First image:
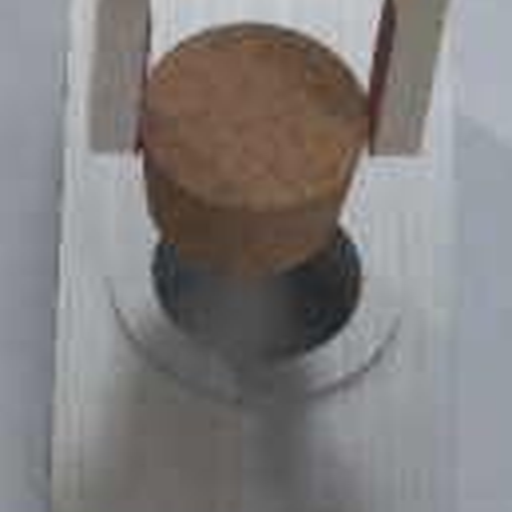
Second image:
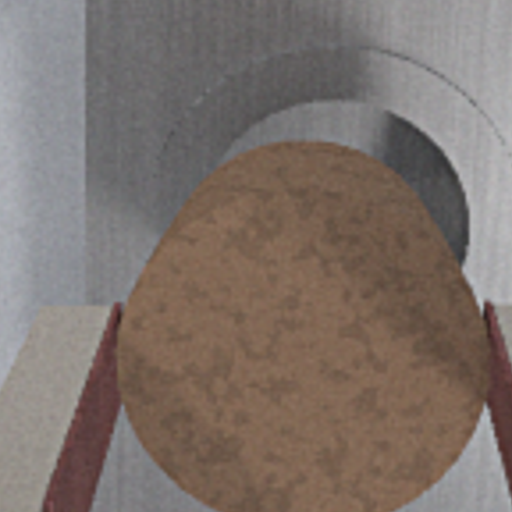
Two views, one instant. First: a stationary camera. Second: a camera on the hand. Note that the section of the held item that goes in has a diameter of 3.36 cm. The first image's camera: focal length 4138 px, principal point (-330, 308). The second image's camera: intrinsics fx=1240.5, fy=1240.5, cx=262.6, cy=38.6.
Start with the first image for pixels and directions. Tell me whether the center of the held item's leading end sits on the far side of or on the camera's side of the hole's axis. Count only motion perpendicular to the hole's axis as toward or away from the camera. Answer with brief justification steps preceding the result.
The first image: leading end at (242, 195), hole at (256, 273)
The second image: leading end at (304, 270), hole at (334, 230)
Let g be the gap along the axis, d the offset away from the first image's camera, and s the offset to the right in the first image
s ≈ -4.0 mm
In the first image it looks 11.8 mm out along the axis: 0.56 g + 0.83 d = 11.8
In the second image it looks 4.4 mm out along the axis: 0.38 g - 0.91 d + 0.17 s = 4.4
Solving: g = 18.1 mm, d = 2.0 mm
Answer: far side
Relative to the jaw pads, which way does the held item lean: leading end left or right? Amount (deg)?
0 degrees
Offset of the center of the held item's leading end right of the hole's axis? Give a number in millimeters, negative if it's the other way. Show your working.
Leading end at (242, 195), hole at (256, 273)
Gap along the axis ≈ 18.3 mm
Pushed straight in, it lands at (233, 260)
Its miss has a component of 24.7 px left
Scale that way ≈ 6.16 px/mm
Offset = 24.7 / 6.16 = 4.0 mm
Answer: -4.0
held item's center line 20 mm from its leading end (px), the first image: (253, 122)
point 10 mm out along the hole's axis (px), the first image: (261, 238)
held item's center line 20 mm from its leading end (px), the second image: (302, 356)
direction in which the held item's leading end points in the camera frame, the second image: [0.04, -0.23, 0.97]
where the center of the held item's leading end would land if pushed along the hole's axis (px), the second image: (305, 211)
